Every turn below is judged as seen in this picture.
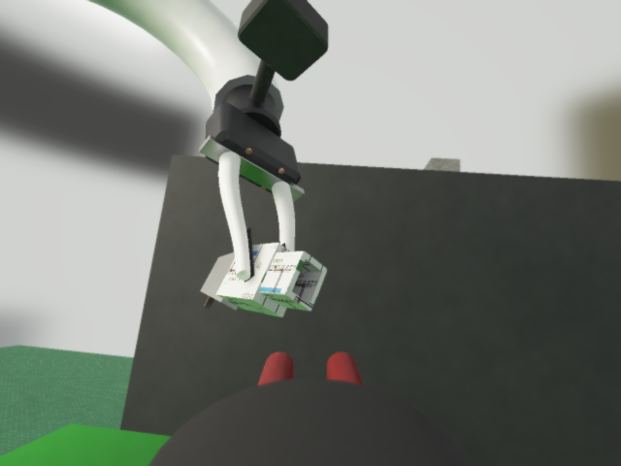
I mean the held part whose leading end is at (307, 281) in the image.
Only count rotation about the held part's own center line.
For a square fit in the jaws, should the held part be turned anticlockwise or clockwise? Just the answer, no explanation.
anticlockwise
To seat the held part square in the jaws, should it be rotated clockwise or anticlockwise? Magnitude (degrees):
13.3° anticlockwise
